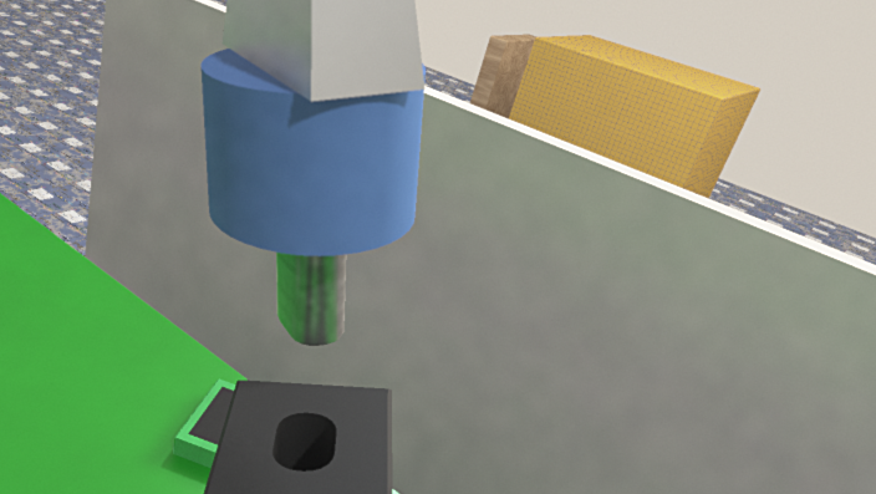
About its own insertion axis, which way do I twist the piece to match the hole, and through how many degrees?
Clockwise, through 27.4 degrees.
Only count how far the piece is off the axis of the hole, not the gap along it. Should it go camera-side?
Yes.
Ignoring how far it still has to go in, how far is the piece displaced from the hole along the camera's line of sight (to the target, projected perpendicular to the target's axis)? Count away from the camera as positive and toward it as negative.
+2.6 mm
